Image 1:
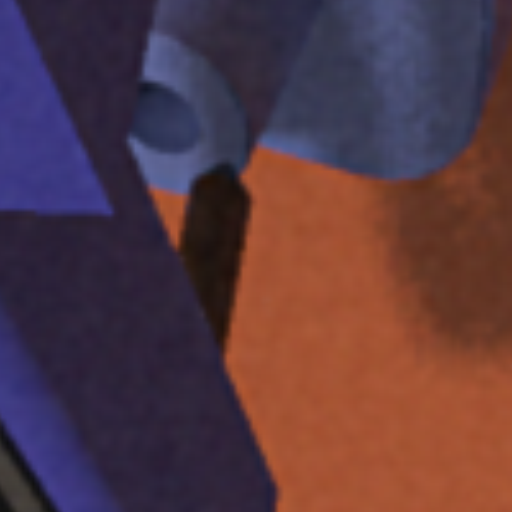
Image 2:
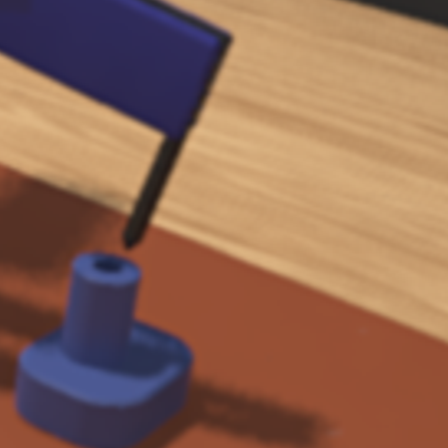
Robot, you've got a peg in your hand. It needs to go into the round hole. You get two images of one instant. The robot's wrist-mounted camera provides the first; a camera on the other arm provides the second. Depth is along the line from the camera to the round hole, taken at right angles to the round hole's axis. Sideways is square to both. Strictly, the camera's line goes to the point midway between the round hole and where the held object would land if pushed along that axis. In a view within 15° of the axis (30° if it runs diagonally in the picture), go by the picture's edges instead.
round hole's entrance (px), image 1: [158, 118]
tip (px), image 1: [226, 165]
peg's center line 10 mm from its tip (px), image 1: [207, 268]
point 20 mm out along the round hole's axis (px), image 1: [71, 284]
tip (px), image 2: [126, 250]
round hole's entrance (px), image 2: [108, 266]
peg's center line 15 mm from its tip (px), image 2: [153, 187]
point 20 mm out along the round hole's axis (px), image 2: [122, 178]
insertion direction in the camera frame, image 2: [-0.13, 0.82, 0.55]
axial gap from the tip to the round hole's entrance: 2 mm
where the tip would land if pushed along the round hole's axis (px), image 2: [125, 259]
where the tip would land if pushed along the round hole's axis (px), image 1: [234, 147]
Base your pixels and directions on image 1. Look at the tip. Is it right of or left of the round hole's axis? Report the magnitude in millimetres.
6 mm right
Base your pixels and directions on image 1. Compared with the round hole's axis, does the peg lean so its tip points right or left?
left
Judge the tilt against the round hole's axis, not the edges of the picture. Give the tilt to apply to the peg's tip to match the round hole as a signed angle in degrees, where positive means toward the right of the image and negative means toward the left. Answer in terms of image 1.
+12°
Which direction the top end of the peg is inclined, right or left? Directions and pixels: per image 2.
It is inclined to the right.
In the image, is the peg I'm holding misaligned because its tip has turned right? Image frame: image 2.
No
